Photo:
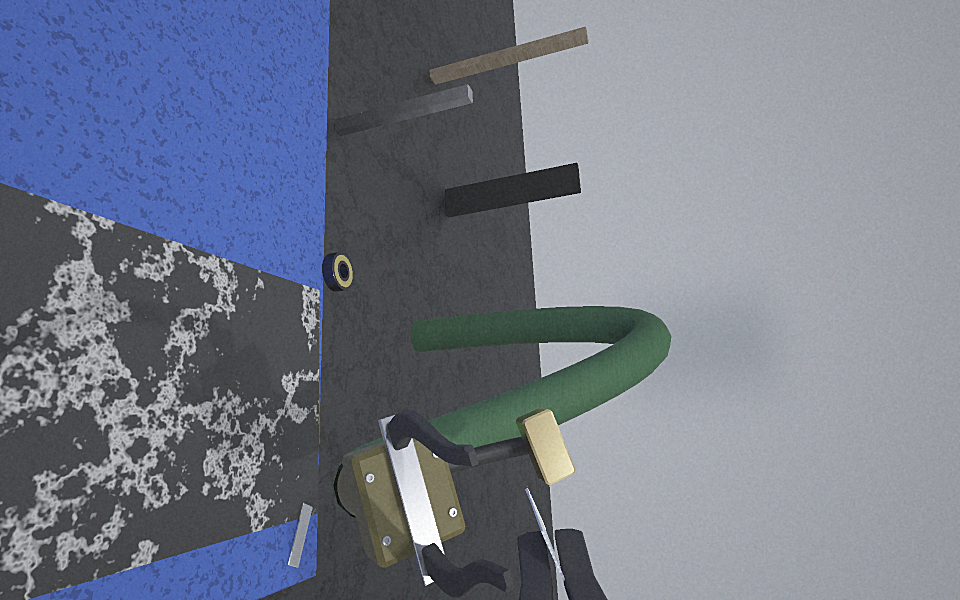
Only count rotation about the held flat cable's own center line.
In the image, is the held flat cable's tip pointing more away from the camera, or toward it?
Away

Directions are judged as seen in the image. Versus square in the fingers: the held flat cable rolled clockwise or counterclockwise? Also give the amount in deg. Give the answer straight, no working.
Counterclockwise, 19°

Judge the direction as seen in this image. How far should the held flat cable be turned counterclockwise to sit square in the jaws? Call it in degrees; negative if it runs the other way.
-19
